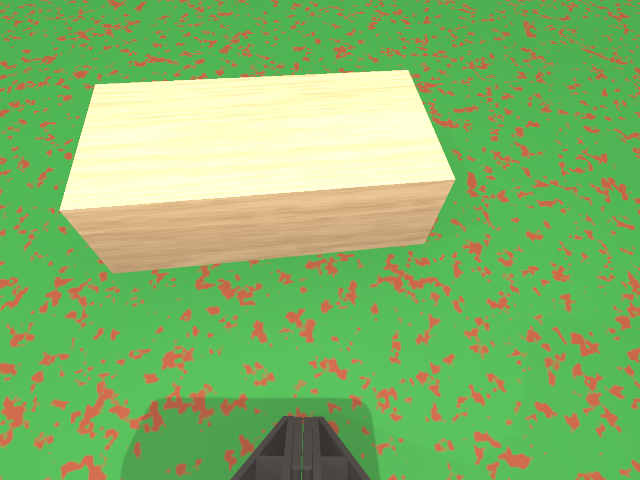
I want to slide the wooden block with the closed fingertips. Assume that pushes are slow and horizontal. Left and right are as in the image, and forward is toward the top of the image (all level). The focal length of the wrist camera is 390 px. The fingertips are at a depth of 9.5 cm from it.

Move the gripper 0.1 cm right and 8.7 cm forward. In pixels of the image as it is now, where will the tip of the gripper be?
(311, 170)

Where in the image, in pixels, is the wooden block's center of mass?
(266, 167)

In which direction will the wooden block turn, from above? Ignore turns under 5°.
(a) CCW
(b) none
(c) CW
a
